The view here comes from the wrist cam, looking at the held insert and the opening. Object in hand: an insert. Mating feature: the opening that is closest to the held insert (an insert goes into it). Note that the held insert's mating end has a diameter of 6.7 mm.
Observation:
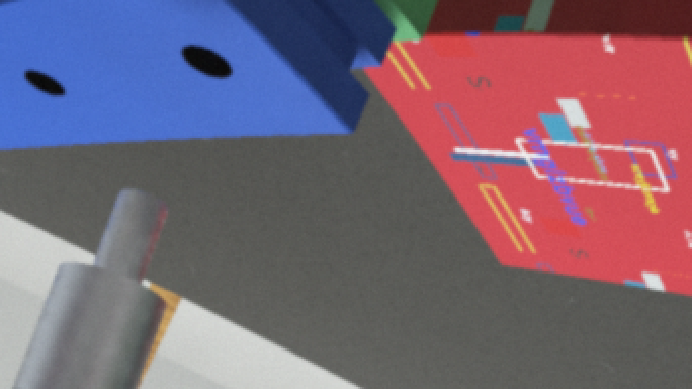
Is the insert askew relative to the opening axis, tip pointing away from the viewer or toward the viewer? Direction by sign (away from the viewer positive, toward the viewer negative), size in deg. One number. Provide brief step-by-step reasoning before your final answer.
If it were straight, the insert would be seen about 70° from end-on
It's seen about 72° from end-on
Its tail end leans 72 - 70 = 2° away from the viewer, so its tip points toward the viewer
Final answer: -2

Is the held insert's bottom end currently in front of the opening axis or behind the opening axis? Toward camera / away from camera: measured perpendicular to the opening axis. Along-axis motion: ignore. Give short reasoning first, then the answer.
Tip at [144, 200], opening at [206, 61]
Gap along the axis ≈ 23.7 mm
Pushed straight in, it lands at [215, 54]
Its miss has a component of 10.5 px toward the viewer
Scale that way ≈ 3.35 px/mm
Offset = 10.5 / 3.35 = 3.1 mm
Final answer: in front

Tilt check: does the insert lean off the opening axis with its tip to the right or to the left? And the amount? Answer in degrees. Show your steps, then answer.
Tip at [144, 200]
20 mm back along its center line: [91, 343]
If it were straight, that would be at [77, 336]
The difference has a component of 16.0 px to the right
At about 8.03 px/mm, that's 16.0 / 8.03 = 2.0 mm
Its tail end leans asin(2.0 / 20) = 6° that way, so its tip points to the left
Final answer: 6° left
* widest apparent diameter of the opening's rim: 54 px
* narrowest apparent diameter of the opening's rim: 24 px
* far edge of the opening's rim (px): [201, 72]
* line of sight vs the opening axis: 62°
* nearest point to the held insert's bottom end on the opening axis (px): [136, 205]
